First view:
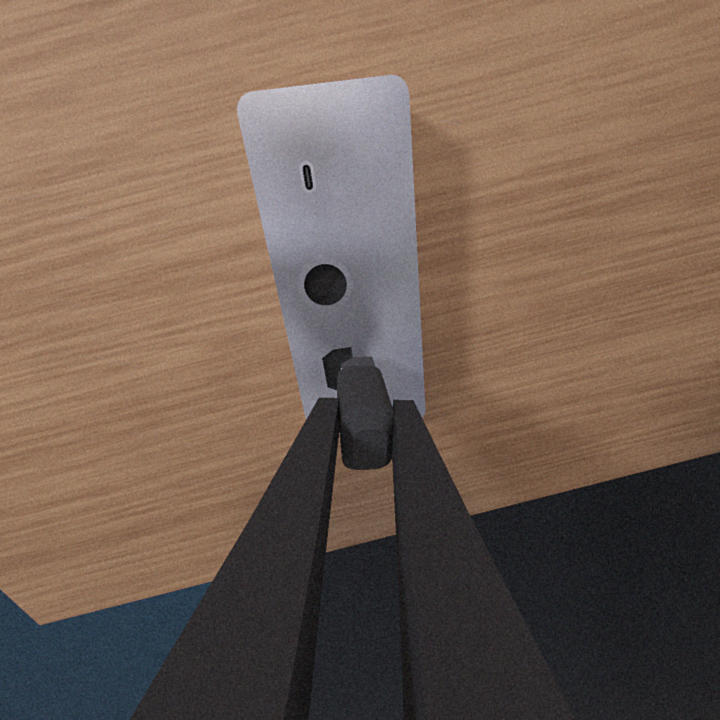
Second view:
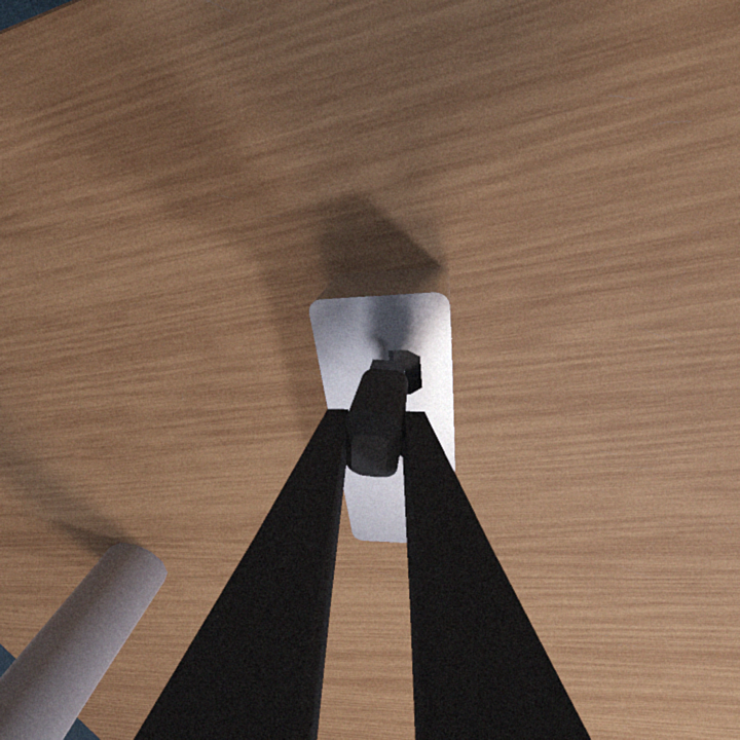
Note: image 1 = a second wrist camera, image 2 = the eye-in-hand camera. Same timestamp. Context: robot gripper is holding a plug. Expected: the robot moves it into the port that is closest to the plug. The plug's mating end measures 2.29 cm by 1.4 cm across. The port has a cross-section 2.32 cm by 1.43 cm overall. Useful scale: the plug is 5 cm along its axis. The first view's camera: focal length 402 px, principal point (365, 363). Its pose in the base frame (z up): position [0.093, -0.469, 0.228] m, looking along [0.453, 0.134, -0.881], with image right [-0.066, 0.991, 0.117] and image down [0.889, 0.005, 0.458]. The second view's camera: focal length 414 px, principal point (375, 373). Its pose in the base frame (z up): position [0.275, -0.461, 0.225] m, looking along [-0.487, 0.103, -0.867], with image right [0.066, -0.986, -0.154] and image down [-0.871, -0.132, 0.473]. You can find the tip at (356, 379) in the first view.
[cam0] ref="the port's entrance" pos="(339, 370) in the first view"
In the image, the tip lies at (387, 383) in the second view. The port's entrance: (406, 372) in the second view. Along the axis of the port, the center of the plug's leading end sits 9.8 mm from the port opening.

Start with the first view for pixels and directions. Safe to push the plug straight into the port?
Not yet. Turn the plug 8° counterclockwise, as seen from its back end. Move the plug 0.71 cm left. Then push it straight in.
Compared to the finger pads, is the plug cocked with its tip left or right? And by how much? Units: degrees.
left, 8°
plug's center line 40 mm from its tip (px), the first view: (366, 432)
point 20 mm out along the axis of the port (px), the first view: (342, 392)
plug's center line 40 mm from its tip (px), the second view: (373, 438)
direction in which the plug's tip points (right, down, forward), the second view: [0.15, -0.47, 0.87]
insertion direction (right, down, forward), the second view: [0.15, -0.47, 0.87]
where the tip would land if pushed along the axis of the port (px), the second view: (390, 372)
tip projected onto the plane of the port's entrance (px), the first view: (354, 368)
